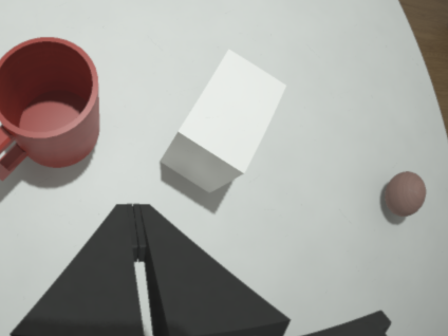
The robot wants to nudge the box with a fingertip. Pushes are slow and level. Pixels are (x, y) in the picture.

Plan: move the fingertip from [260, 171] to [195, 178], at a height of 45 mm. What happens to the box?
It slides, and turns clockwise by about 25° (seen from above).
